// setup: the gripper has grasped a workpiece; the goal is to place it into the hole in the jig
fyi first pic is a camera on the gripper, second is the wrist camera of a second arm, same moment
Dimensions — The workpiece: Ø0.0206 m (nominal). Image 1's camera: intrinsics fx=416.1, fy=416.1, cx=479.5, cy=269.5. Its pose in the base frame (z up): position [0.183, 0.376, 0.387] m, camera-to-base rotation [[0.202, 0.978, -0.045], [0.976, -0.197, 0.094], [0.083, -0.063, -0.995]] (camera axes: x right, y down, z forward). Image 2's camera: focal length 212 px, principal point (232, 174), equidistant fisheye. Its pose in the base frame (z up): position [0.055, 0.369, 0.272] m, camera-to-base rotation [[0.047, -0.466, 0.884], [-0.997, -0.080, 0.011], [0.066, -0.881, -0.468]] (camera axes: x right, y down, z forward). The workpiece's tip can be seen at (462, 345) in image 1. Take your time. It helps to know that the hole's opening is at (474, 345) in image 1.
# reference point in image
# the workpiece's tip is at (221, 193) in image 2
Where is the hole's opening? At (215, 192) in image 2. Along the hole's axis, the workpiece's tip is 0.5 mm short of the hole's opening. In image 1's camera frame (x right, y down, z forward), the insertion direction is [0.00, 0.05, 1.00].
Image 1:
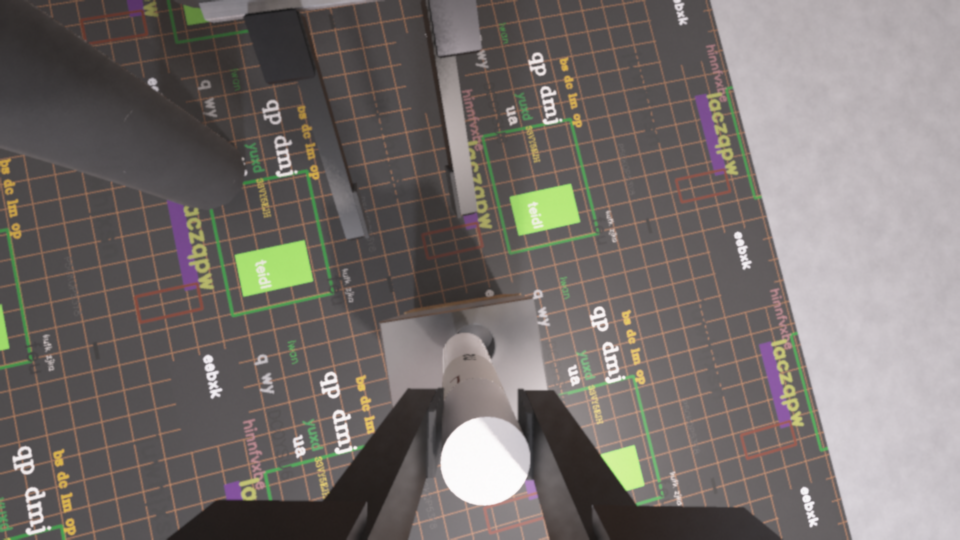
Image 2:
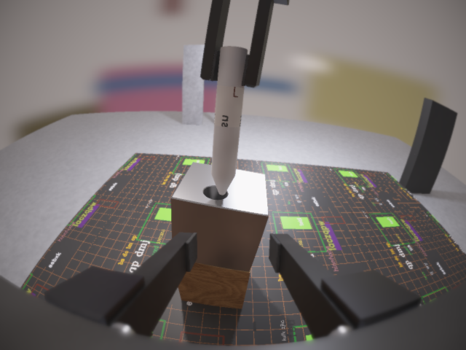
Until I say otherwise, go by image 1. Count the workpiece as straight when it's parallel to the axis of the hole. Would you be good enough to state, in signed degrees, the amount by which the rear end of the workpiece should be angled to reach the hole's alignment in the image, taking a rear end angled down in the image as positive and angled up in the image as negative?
-5°

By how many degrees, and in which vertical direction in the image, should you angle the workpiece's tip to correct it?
5° down

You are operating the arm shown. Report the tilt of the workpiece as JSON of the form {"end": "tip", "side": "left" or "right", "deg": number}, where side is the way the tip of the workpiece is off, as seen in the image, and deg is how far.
{"end": "tip", "side": "left", "deg": 5}

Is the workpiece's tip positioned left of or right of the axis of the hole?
Left

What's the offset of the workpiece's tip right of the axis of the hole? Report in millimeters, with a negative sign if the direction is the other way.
-6
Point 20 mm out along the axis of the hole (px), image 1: (473, 351)
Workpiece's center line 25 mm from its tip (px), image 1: (465, 357)
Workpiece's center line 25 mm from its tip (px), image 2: (223, 166)
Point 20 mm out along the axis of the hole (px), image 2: (218, 172)
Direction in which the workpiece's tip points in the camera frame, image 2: [-0.09, 0.92, 0.38]
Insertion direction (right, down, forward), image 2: [-0.15, 0.87, 0.47]
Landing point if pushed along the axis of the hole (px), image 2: (221, 194)
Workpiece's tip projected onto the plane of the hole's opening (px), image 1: (462, 345)
